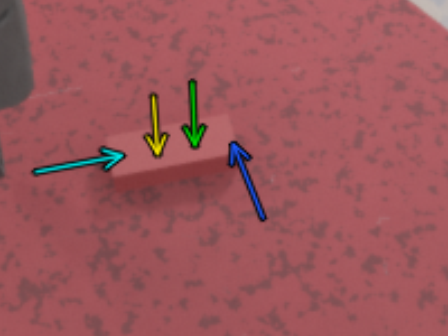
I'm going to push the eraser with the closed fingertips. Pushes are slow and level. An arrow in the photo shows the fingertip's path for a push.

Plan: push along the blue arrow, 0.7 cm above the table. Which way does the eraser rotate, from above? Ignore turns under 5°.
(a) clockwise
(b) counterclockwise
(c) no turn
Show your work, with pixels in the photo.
The push goes from (263, 218) to (233, 144).
In the photo, it goes mostly up.
The center of mass is at (172, 152).
The push's line passes right of the center of mass.
Pushing up, right of the center of mass, turns it counterclockwise.
Answer: b
